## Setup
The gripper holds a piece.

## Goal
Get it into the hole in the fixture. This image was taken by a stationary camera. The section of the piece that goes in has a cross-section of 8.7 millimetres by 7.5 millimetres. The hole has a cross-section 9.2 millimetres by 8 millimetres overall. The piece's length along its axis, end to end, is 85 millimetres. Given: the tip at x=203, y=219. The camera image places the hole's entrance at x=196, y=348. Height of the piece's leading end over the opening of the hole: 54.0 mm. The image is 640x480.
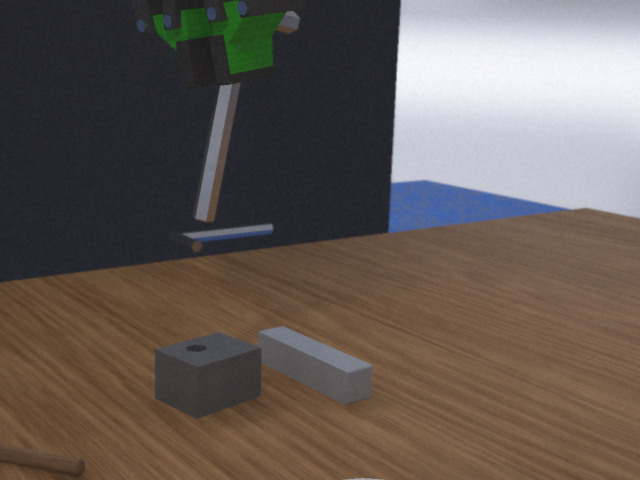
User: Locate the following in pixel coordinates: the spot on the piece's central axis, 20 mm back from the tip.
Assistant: x=212, y=169
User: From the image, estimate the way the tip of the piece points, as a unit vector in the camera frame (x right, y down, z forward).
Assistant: [-0.21, 0.96, 0.20]
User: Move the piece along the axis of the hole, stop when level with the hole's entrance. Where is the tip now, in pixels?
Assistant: x=202, y=350
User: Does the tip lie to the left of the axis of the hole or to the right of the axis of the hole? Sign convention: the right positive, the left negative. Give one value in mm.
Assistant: 2.3
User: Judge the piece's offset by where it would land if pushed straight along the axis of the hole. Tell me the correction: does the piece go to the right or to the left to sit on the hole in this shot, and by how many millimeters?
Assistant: To the left, 2.3 millimeters
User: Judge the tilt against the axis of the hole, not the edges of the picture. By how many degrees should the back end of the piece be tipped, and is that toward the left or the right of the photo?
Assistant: 10°, toward the left.
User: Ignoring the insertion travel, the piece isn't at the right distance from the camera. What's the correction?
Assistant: Move it farther from the camera.
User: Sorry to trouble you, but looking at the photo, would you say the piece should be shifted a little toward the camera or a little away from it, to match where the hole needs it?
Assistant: away
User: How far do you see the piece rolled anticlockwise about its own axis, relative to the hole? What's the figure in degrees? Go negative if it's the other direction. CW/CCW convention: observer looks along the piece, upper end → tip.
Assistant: 4
